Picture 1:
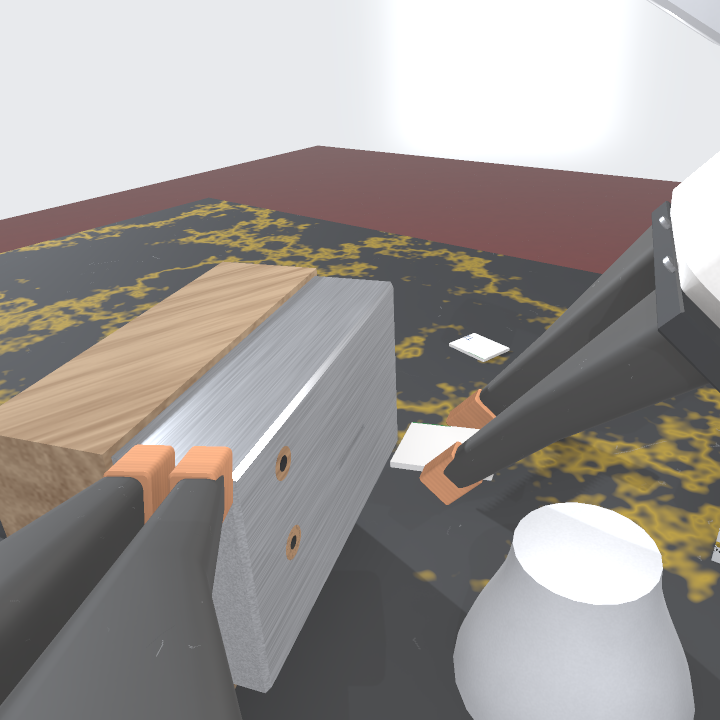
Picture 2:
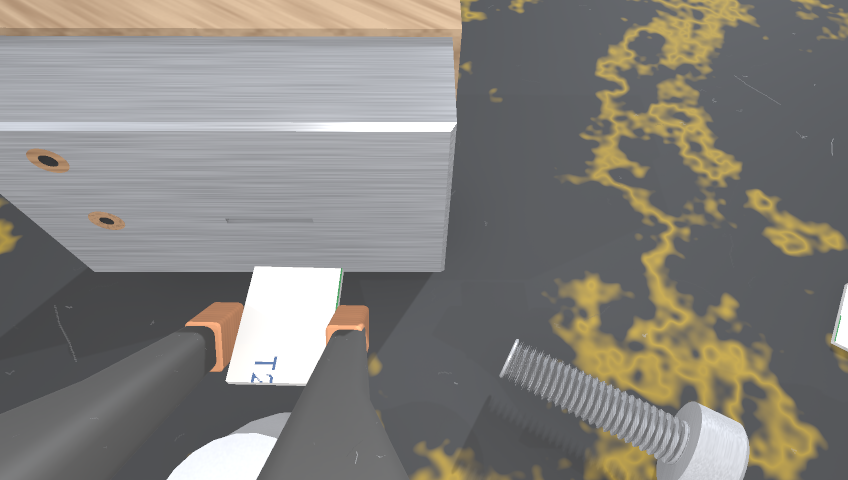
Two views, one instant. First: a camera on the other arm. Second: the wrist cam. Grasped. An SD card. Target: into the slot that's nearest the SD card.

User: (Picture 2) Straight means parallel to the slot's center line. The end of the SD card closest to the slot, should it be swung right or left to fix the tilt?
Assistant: It should be swung left.
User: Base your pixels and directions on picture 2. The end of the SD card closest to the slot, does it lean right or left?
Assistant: It leans right.
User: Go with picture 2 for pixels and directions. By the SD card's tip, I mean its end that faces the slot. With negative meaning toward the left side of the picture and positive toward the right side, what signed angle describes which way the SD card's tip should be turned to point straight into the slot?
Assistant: -2.3°
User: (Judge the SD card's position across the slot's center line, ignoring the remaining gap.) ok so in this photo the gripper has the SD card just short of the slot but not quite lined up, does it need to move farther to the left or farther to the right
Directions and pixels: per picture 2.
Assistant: farther to the left
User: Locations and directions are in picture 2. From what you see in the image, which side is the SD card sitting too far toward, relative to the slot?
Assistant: The right
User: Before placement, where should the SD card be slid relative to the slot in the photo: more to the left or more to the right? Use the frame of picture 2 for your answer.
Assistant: It should be slid more to the left.
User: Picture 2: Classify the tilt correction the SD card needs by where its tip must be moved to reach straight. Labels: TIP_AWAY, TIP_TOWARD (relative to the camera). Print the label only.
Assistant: TIP_TOWARD
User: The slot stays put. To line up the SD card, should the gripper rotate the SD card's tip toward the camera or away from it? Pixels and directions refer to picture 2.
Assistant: Rotate the tip 2.6° toward the camera.
